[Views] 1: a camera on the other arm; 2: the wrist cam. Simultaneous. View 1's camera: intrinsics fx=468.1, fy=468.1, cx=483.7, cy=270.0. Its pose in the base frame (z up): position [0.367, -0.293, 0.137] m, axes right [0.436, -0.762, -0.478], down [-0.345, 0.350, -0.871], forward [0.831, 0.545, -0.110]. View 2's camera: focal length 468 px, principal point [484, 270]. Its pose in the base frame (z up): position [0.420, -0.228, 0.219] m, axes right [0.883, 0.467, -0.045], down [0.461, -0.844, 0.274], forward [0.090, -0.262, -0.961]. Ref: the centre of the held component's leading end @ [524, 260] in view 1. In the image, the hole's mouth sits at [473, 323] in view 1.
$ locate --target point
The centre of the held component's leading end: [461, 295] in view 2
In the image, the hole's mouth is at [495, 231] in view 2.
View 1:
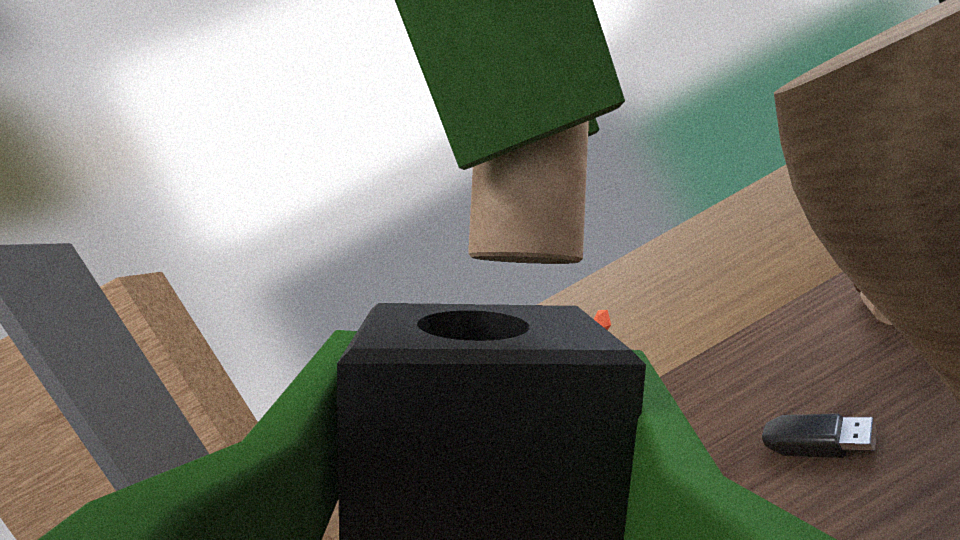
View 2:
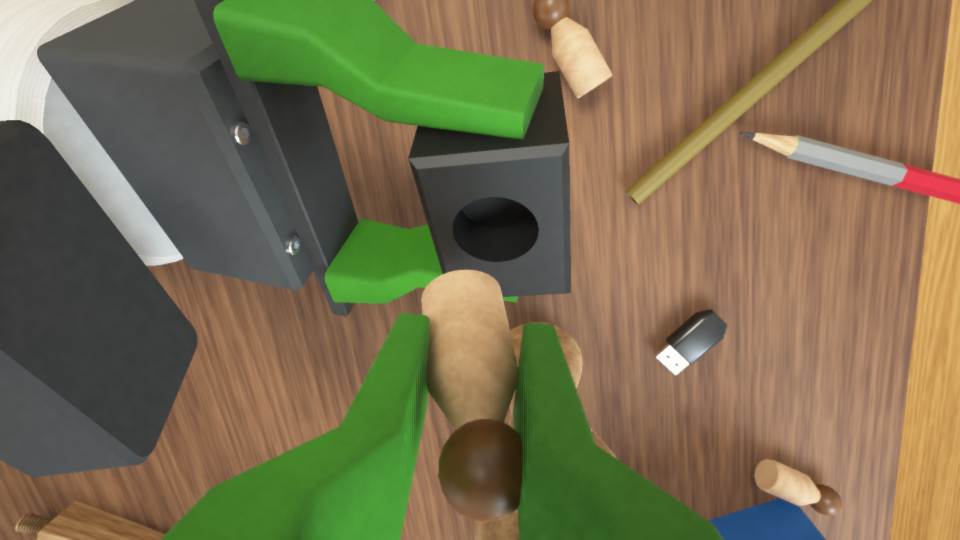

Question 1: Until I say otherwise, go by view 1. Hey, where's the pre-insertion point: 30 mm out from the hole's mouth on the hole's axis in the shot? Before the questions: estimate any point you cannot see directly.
[479, 134]
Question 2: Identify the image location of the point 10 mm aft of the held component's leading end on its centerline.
[527, 191]
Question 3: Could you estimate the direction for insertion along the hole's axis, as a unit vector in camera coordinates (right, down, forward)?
[-0.04, 0.99, 0.15]
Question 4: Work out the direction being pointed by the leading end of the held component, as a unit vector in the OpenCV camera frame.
[-0.05, 1.00, -0.04]
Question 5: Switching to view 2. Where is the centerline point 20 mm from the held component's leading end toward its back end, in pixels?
[473, 380]
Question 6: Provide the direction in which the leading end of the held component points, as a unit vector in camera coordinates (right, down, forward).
[-0.14, -0.72, 0.68]
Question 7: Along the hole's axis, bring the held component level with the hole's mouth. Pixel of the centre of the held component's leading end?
[465, 255]
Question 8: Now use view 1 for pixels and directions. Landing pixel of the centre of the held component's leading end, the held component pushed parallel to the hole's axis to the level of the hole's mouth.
[521, 337]
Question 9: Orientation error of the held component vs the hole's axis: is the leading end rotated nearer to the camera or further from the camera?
nearer
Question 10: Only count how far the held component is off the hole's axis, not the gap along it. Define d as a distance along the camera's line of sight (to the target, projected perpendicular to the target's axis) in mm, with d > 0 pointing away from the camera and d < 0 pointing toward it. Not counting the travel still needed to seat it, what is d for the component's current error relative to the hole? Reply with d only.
-7
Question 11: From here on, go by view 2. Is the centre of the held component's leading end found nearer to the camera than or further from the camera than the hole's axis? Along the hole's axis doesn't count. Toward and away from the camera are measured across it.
further
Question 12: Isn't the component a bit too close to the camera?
No
